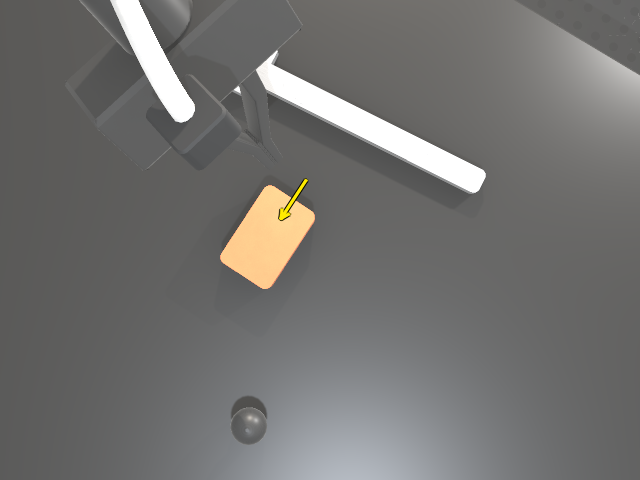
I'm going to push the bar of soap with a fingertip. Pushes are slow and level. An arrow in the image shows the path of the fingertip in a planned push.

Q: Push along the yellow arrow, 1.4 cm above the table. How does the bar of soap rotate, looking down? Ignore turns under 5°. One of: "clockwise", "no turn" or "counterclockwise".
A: no turn
